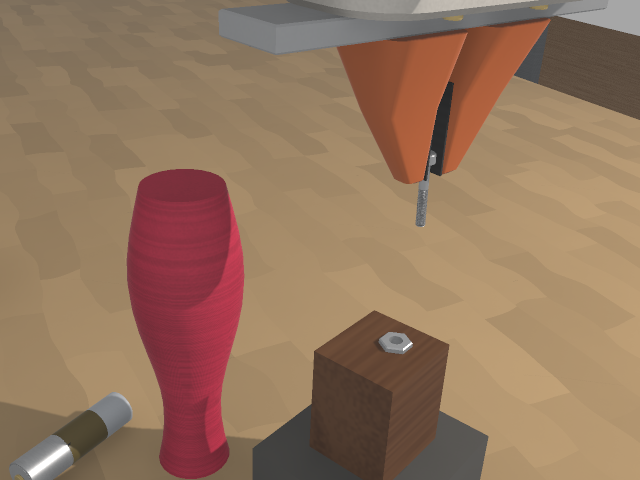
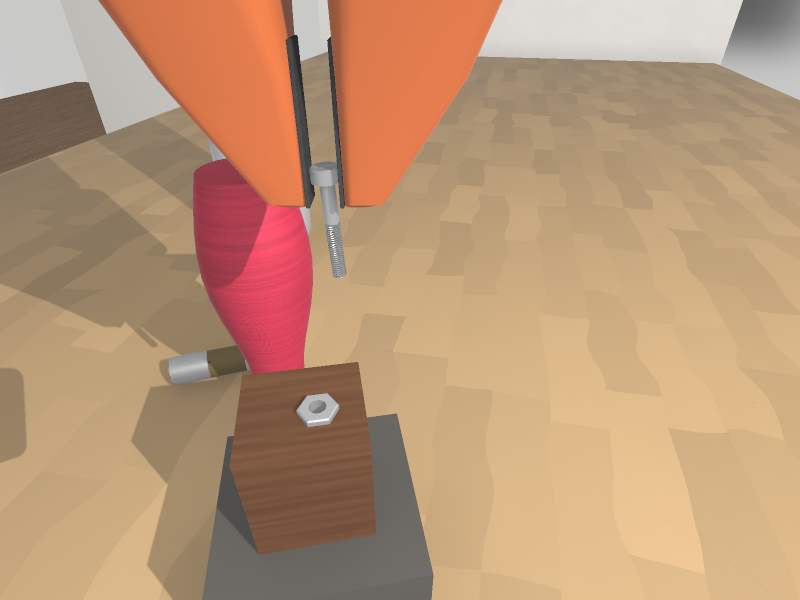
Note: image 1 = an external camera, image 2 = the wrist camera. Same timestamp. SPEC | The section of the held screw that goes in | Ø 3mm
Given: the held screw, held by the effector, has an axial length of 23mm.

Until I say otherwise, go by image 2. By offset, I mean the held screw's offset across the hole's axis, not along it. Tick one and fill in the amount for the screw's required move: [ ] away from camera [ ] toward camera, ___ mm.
Toward camera, 0.8 mm
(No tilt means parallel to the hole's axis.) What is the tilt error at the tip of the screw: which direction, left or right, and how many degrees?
Right, 3°
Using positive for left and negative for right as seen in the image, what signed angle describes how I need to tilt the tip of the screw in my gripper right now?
3°
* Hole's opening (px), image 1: (395, 340)
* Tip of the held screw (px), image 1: (420, 224)
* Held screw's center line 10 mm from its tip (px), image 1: (422, 194)
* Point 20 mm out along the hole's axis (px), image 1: (402, 285)
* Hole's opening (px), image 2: (317, 406)
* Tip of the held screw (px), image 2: (339, 275)
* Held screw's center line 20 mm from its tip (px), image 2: (326, 183)
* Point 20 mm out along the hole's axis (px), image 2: (308, 345)
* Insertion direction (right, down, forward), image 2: [0.00, 0.82, 0.57]
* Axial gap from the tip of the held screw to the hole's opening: 37.2 mm
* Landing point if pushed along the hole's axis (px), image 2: (350, 399)
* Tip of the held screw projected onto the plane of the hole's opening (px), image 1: (407, 328)
